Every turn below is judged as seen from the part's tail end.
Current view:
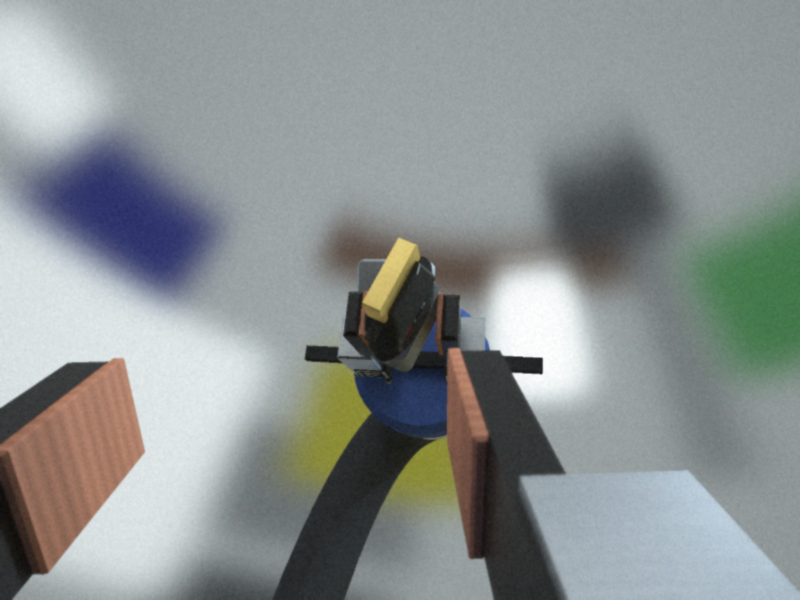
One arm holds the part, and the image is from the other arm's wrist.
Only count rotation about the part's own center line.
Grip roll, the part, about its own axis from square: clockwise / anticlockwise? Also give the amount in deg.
22.0° anticlockwise
